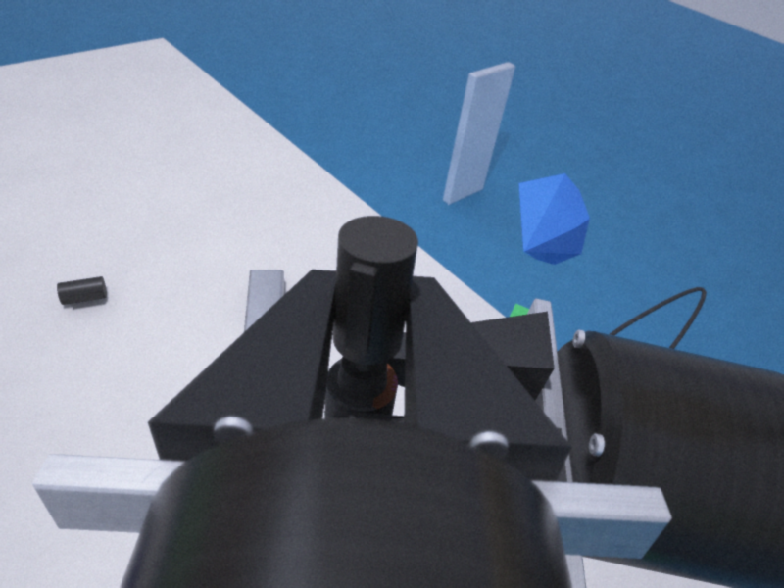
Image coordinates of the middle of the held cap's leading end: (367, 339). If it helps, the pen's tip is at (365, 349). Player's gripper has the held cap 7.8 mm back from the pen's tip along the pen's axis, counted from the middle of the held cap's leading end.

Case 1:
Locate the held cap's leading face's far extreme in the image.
(370, 316)
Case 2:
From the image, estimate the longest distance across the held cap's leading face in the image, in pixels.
69
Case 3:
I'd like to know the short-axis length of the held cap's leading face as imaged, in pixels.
49
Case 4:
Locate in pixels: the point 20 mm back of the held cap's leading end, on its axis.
(374, 275)
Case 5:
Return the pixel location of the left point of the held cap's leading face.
(333, 335)
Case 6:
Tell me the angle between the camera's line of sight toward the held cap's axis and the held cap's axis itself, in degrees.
45
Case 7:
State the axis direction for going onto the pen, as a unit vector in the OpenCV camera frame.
[-0.11, 0.73, 0.68]
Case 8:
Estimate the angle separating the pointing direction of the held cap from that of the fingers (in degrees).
89
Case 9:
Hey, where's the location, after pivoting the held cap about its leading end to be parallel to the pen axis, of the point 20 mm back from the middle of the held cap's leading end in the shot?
(374, 277)
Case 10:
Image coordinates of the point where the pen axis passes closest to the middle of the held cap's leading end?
(368, 328)
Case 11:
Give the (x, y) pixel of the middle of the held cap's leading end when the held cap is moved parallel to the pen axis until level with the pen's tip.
(364, 360)
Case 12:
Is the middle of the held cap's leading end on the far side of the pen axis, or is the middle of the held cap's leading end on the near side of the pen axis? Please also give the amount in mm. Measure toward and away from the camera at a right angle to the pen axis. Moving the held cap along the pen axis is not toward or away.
3.8 mm to the near side
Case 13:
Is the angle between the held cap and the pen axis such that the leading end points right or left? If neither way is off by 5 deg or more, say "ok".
ok
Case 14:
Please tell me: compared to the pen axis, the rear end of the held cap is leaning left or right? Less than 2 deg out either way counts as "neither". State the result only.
neither
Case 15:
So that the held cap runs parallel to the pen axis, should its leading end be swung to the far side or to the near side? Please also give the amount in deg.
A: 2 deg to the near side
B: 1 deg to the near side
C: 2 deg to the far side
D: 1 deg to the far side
C
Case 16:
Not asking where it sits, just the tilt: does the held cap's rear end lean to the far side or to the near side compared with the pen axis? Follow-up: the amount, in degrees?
2 deg to the far side
